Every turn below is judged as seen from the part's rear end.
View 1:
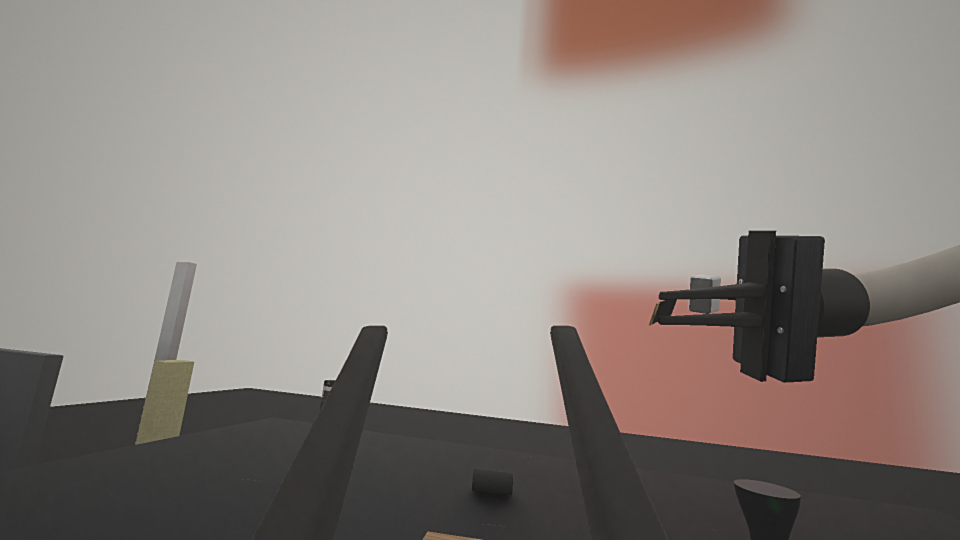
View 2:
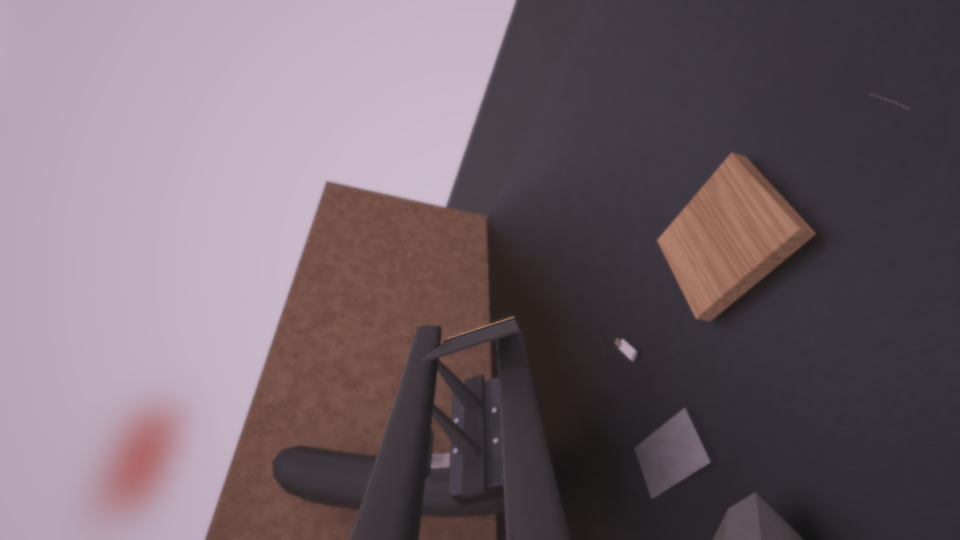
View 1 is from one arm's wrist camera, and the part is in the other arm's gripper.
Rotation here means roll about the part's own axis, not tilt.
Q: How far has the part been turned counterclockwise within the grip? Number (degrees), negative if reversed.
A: 18

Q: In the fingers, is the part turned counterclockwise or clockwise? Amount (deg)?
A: 18° counterclockwise
